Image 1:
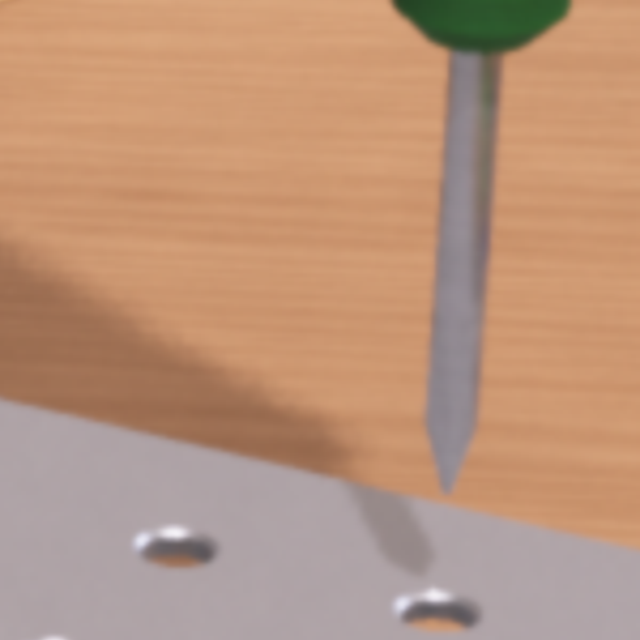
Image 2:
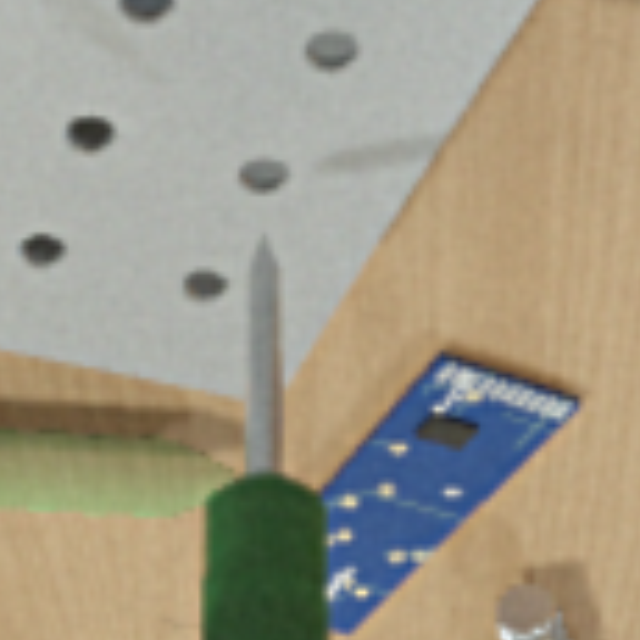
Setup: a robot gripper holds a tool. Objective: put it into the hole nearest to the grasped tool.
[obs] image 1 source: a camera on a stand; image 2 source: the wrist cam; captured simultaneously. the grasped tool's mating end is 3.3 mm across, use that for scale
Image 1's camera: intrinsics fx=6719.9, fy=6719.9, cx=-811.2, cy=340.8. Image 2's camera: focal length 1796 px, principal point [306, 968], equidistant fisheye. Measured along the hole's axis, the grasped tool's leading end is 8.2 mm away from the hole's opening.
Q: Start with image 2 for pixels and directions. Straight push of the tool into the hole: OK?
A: Yes. It's lined up and straight, so slide it straight in.
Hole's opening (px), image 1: [438, 611]
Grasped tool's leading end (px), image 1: [446, 494]
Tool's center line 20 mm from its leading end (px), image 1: [466, 198]
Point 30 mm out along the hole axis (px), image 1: [468, 172]
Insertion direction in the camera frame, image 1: [0.02, 0.91, 0.42]
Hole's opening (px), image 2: [264, 177]
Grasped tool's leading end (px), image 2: [264, 235]
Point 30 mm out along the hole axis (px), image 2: [264, 411]
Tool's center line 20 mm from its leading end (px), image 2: [264, 395]
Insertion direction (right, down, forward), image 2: [-0.01, -0.94, 0.34]
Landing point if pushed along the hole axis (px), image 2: [264, 177]
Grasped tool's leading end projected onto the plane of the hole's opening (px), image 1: [438, 611]
